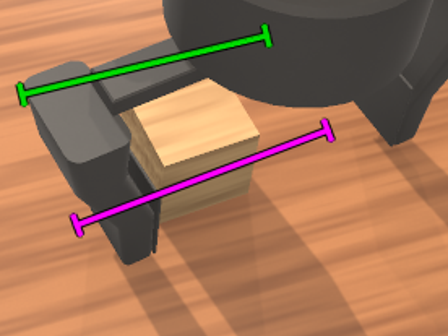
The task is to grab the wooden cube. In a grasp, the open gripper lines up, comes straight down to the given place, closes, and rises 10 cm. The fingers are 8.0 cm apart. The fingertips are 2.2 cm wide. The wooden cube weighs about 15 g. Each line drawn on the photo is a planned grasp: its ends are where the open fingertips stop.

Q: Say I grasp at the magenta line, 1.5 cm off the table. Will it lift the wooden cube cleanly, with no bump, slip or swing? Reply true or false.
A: true
